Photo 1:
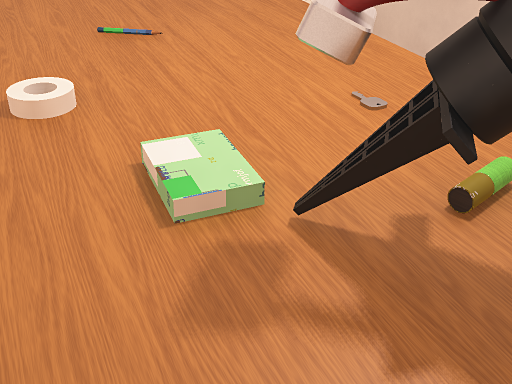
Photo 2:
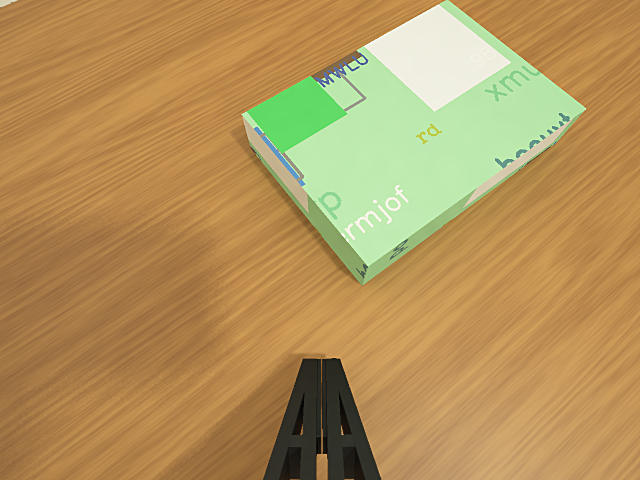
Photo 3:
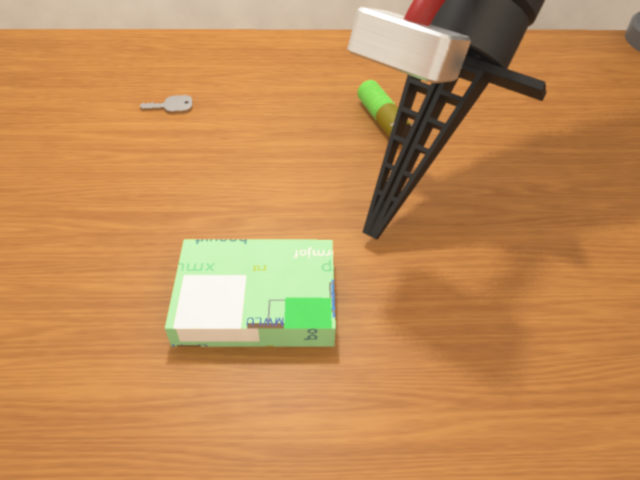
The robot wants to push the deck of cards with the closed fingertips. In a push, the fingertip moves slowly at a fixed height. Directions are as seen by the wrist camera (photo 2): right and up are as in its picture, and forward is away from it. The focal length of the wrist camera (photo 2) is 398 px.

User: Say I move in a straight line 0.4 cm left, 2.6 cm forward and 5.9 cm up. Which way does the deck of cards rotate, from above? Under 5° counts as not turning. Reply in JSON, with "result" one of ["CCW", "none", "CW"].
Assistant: {"result": "CW"}
